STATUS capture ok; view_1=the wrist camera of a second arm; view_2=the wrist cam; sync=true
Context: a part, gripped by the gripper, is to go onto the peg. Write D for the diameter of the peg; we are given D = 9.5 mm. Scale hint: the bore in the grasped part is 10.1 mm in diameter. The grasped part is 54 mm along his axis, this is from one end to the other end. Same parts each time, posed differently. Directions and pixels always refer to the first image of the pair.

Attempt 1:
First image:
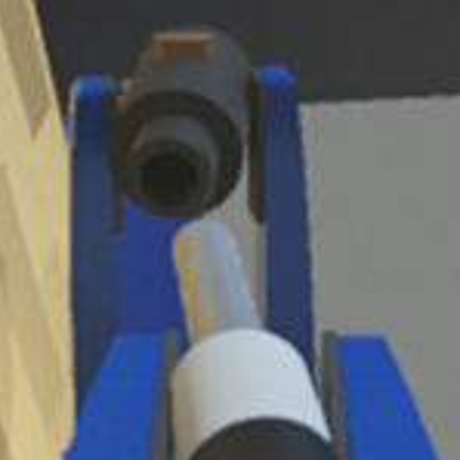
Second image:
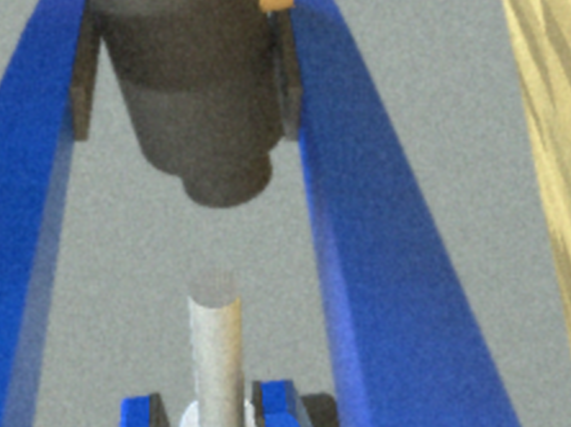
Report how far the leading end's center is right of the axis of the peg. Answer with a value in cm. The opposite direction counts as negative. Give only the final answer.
-0.31
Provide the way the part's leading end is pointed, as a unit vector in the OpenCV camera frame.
[-0.04, 0.50, -0.86]

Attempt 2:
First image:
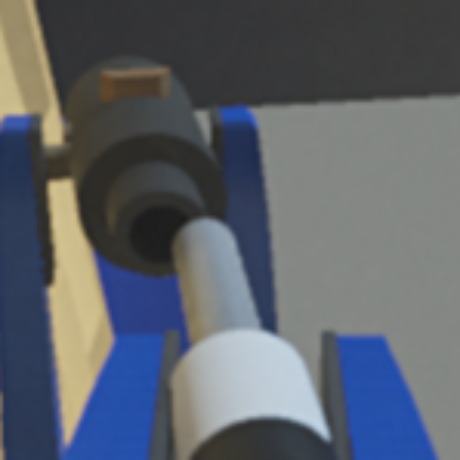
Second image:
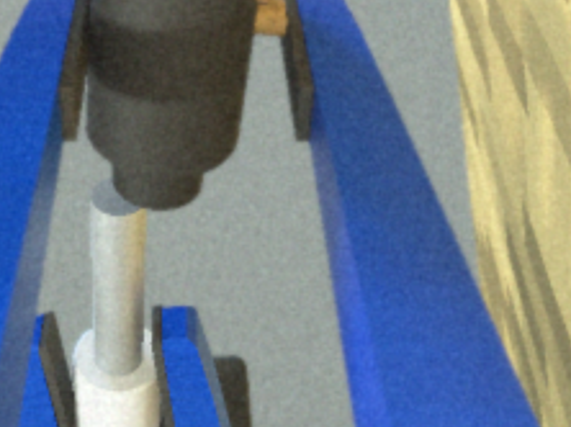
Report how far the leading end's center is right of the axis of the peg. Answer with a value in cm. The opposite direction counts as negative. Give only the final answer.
-0.60
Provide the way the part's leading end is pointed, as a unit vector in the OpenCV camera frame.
[0.19, 0.49, -0.85]

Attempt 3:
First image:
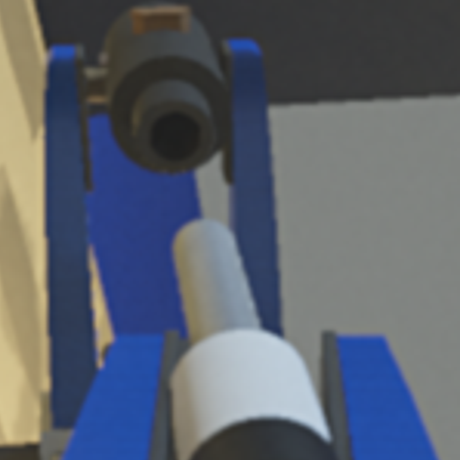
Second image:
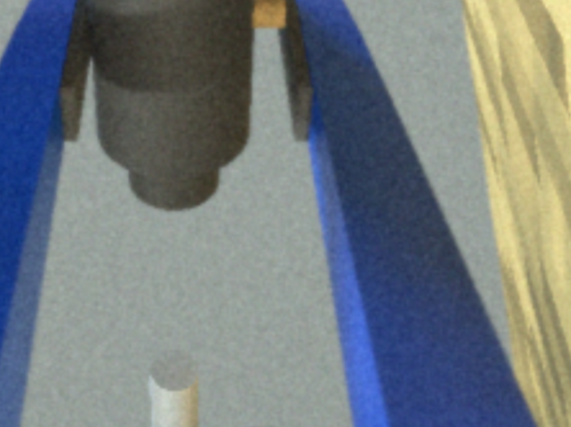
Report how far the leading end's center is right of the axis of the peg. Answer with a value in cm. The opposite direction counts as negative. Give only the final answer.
-0.03
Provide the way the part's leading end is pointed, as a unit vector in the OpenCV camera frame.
[0.13, 0.50, -0.85]
